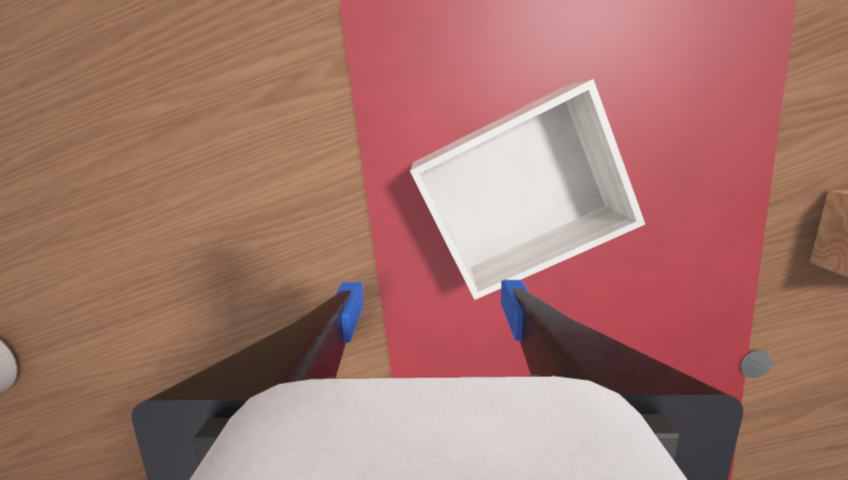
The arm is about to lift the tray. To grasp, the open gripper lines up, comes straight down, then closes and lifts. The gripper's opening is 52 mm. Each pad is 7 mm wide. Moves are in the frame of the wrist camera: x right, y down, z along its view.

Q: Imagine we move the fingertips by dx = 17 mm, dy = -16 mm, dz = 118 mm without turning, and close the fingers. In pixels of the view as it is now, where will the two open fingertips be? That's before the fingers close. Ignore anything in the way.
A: (415, 247) and (493, 246)

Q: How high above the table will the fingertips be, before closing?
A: 44 mm

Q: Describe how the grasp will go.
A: It's held firmly, and lifts cleanly.

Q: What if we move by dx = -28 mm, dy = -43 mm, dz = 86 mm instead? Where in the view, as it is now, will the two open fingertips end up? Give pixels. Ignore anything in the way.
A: (337, 202) and (426, 200)

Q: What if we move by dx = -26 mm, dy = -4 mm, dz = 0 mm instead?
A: (293, 282) and (430, 280)
